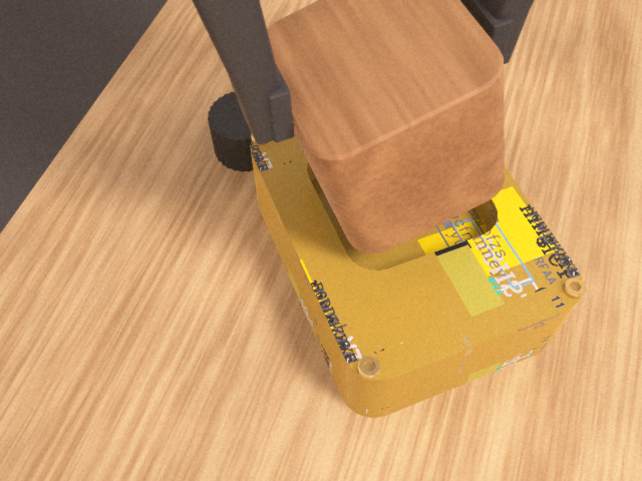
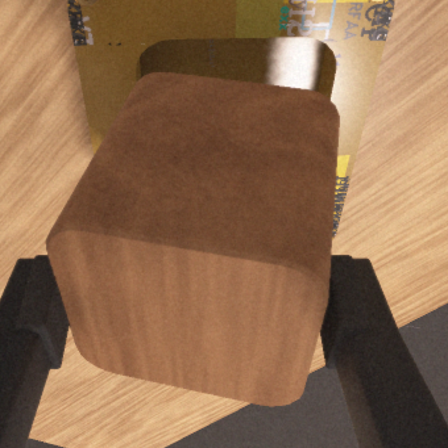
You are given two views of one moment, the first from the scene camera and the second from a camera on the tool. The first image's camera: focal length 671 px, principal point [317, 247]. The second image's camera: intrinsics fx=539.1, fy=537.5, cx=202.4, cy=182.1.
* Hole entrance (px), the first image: [400, 189]
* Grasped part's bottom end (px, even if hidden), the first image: [400, 165]
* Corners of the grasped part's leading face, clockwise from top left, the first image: [302, 145], [435, 78], [512, 187], [362, 261]
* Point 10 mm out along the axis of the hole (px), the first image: [402, 171]
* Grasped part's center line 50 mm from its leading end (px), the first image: [374, 61]
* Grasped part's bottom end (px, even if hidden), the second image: [230, 161]
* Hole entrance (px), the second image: [234, 122]
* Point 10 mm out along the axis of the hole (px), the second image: [236, 144]
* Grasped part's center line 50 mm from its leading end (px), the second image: [187, 313]
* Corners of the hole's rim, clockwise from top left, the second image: [132, 39], [342, 36], [313, 187], [147, 191]
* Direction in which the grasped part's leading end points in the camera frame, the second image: [0.22, -0.66, 0.71]
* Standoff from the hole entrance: 1.60 cm
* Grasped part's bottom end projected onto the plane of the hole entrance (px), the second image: [227, 126]
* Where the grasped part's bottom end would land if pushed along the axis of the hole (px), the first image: [396, 194]

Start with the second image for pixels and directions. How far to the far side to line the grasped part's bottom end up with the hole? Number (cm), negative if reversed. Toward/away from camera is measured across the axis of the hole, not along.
-0.10

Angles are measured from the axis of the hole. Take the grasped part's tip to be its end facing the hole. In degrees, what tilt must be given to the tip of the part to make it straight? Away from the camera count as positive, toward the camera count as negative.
-2°

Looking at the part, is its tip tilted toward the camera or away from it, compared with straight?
away

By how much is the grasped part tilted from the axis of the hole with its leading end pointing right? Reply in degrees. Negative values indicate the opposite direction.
14

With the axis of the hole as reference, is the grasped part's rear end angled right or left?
Left

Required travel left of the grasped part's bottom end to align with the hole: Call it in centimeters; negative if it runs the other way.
-0.22

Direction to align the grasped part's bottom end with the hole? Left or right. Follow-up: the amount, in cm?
Right, 0.22 cm

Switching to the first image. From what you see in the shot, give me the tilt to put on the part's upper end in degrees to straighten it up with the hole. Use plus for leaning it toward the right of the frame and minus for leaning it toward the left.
12°

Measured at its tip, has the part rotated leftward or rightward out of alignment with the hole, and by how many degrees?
Rightward, 12°
